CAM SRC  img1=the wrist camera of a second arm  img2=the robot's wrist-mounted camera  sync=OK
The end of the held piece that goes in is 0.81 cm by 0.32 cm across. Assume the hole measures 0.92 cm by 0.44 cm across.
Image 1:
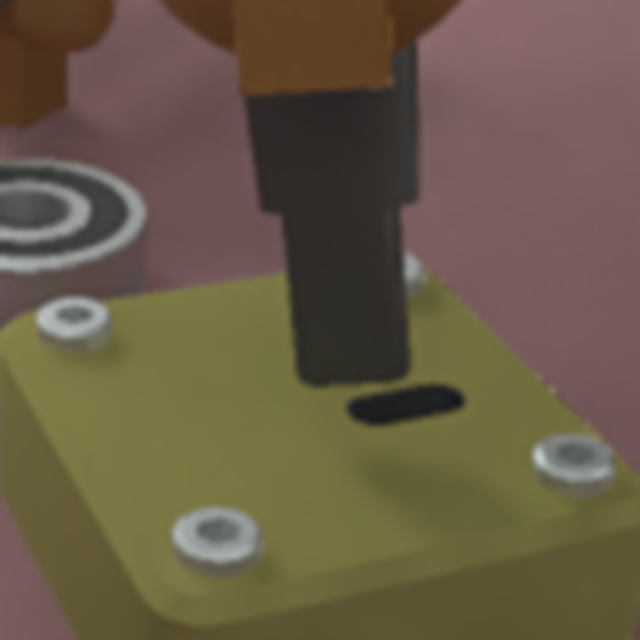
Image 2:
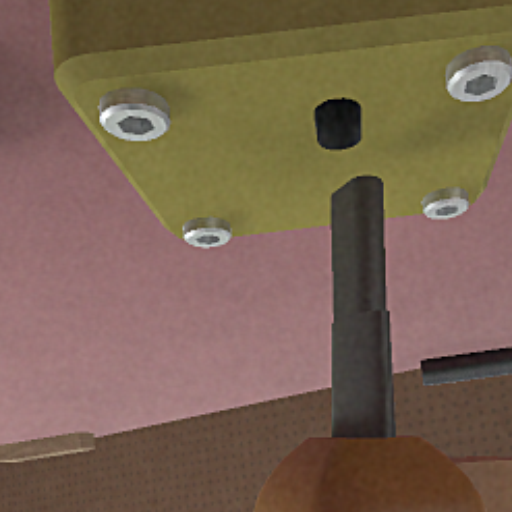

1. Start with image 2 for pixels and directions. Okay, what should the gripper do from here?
Tilt the held piece's tail end 6 deg to the right and 6 deg nearer to the camera, pivoting on its leading end. Turn it 26 deg anticlockwise, as seen from its tail end. Shift the held piece 0.0009 m to the left and 0.0049 m nearer to the camera. Then guide it straight in.
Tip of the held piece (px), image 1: (354, 375)
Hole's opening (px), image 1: (406, 404)
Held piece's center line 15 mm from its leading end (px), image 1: (337, 176)
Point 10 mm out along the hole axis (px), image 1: (417, 282)
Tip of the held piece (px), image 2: (355, 188)
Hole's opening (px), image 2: (338, 125)
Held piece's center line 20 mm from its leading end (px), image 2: (361, 388)
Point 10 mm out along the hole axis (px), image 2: (351, 227)
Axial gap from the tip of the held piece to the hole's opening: 0.0040 m
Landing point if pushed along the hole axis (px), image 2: (350, 150)
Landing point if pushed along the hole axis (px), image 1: (350, 423)
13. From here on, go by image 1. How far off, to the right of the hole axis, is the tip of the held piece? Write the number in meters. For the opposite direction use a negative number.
-0.0038
